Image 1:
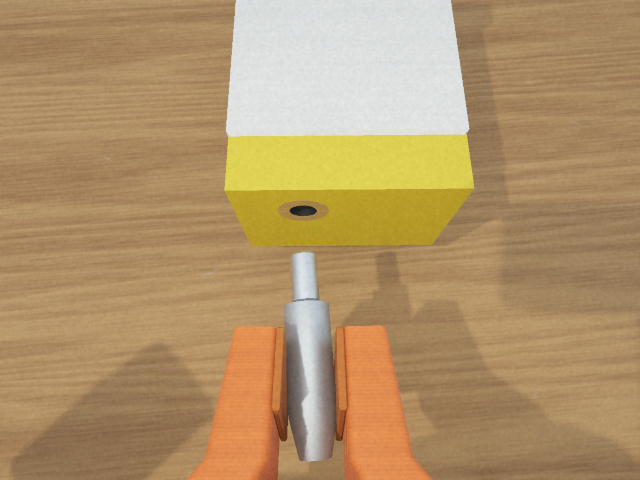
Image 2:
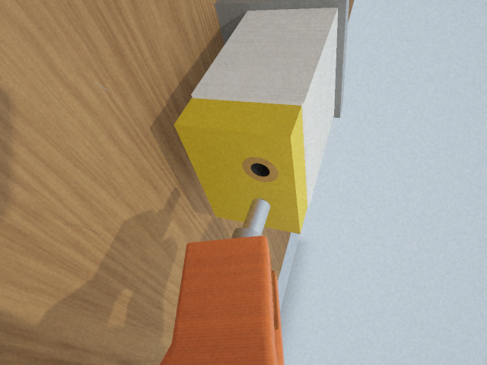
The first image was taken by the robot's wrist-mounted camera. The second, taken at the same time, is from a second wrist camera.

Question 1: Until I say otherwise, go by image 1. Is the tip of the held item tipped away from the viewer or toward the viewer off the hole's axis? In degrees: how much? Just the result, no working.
0 degrees
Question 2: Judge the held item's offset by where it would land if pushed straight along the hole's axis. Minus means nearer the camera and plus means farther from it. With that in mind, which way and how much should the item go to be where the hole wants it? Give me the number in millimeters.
+4.1 mm
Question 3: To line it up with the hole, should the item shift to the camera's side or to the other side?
the other side
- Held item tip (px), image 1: [303, 252]
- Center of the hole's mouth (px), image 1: [303, 210]
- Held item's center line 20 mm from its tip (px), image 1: [309, 351]
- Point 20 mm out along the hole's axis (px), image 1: [302, 298]
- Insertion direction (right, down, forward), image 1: [-0.01, -0.94, 0.33]
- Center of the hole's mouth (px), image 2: [260, 170]
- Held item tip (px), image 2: [261, 201]
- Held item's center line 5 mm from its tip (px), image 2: [256, 216]
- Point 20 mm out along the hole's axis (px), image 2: [238, 224]
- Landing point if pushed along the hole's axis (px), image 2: [272, 172]
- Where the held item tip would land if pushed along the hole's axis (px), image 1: [303, 203]
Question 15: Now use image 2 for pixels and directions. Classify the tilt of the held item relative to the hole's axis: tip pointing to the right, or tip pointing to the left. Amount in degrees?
1 degree left
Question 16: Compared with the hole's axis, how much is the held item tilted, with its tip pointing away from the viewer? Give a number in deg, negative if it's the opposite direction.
-3
